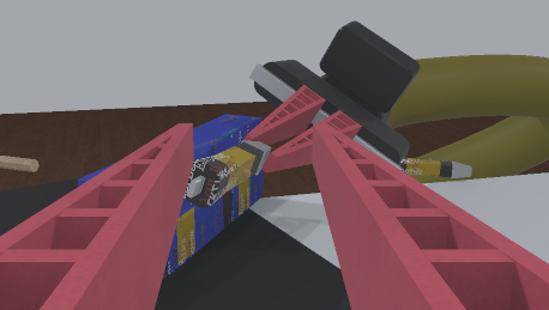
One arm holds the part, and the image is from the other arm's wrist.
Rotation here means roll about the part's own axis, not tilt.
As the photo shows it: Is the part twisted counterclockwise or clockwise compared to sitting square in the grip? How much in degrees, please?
Counterclockwise, 13°
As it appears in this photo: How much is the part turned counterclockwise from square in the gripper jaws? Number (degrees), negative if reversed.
13
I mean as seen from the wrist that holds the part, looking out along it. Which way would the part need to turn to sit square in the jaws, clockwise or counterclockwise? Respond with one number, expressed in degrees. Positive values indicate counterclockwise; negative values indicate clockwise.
13
